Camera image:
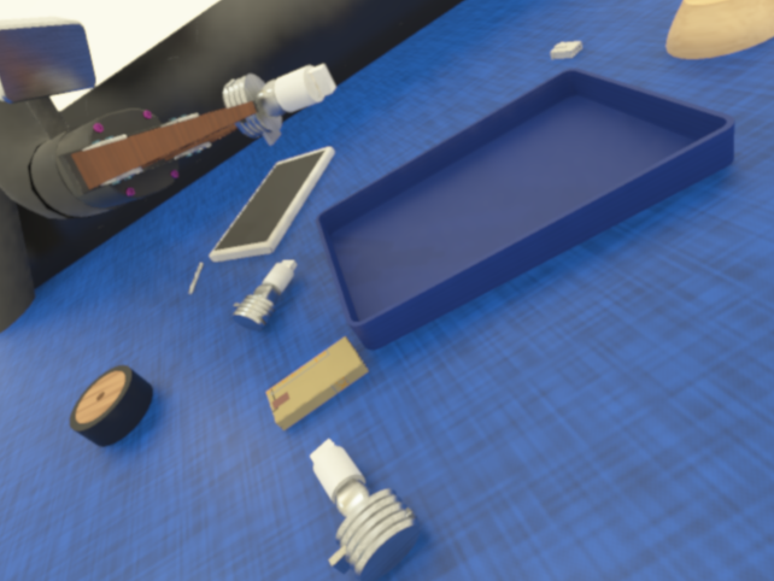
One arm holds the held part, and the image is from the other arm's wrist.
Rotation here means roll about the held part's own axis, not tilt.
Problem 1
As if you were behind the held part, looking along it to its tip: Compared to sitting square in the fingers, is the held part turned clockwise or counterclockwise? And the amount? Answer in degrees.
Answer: Clockwise, 19°
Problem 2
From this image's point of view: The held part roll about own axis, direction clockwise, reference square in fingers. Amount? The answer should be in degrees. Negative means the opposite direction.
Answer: -19
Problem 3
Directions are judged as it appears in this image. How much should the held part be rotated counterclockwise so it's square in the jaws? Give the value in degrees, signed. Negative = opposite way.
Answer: -19
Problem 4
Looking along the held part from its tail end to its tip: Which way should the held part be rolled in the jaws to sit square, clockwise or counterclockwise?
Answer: Counterclockwise
